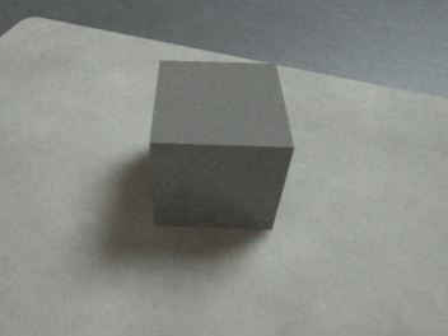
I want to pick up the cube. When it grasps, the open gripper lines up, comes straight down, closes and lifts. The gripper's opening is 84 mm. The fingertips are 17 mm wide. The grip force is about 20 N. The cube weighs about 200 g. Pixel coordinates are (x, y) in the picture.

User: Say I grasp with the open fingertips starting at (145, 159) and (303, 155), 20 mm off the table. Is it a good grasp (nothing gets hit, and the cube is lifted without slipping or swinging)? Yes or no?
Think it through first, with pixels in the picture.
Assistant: Way in: clear.
The fingers overlap it by 40 mm from their tips.
Width at the pads: 60 mm
Once gripped, the pads press on it head-on.
Weight: about 200 g
Center of mass: (215, 144), 1 mm horizontally from the middle of where it's gripped
The pads can hold that.
Answer: Yes
